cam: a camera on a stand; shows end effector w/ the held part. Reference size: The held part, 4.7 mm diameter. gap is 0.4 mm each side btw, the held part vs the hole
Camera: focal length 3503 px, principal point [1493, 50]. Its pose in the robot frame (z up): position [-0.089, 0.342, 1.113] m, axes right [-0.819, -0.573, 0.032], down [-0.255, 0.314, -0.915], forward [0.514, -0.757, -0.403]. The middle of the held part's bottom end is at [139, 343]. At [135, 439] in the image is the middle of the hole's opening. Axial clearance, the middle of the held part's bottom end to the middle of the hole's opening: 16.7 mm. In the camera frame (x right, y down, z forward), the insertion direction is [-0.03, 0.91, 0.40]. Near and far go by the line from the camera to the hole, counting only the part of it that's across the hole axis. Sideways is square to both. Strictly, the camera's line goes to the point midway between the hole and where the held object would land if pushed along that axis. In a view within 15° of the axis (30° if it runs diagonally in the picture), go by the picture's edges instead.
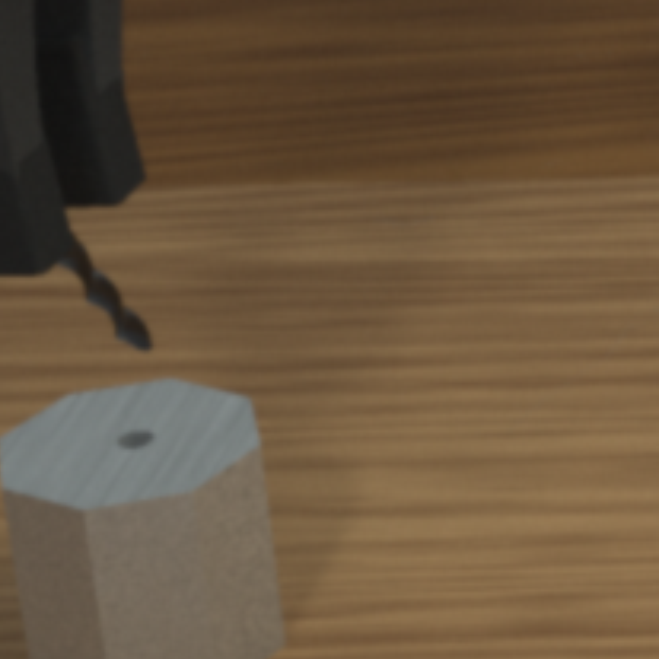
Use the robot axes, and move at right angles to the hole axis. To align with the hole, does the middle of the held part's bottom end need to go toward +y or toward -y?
+y

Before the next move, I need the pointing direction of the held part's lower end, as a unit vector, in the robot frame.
[0.27, -0.50, -0.83]

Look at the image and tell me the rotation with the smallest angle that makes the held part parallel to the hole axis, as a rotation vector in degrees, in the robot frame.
[30, 16, 0]
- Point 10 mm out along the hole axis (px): [127, 382]
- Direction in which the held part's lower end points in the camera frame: [0.04, 0.53, 0.85]
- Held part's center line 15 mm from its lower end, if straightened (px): [127, 255]

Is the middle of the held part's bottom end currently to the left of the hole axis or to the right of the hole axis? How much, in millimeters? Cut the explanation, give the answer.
Right, 2.6 mm

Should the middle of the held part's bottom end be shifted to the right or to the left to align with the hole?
Left
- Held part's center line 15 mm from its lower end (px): [103, 296]
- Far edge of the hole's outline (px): [134, 431]

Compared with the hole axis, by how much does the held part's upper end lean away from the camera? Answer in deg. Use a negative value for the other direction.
-31
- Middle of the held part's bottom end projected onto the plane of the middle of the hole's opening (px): [153, 438]
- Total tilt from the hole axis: 34°
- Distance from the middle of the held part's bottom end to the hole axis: 2.6 mm
